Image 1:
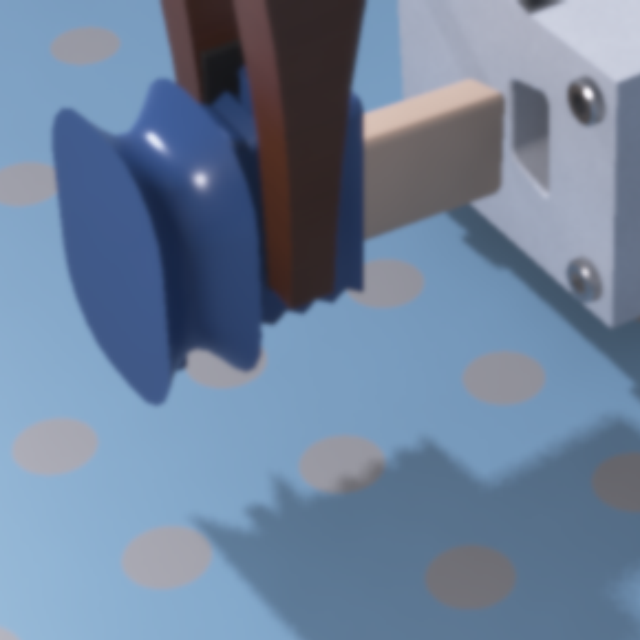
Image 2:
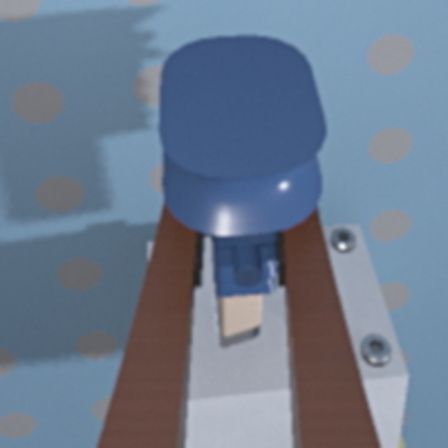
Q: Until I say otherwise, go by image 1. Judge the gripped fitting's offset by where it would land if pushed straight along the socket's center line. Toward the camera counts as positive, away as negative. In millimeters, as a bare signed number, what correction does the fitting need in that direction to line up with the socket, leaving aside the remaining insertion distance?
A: -2
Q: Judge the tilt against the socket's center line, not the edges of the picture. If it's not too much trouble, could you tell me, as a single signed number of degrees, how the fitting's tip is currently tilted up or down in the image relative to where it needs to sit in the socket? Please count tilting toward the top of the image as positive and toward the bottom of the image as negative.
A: -2°
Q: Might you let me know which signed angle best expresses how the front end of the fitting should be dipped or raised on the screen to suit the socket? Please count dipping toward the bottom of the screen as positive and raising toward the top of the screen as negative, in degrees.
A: -2°
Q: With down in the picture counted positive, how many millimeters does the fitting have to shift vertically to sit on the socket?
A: 3 mm
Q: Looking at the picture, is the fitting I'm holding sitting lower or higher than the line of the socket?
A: higher
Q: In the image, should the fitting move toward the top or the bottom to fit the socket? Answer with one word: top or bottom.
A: bottom
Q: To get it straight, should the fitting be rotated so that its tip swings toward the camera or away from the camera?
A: Toward the camera
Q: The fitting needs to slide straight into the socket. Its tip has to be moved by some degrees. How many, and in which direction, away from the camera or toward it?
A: 2 degrees, toward the camera.
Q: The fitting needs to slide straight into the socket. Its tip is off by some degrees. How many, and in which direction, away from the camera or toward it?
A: 2 degrees, away from the camera.
